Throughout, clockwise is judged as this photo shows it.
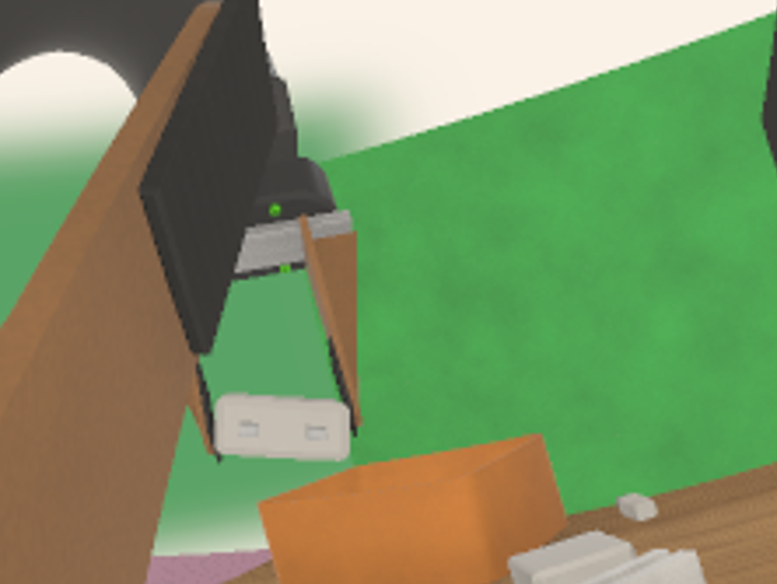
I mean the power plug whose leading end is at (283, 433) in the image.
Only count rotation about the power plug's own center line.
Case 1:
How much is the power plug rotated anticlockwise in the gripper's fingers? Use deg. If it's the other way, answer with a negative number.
-15
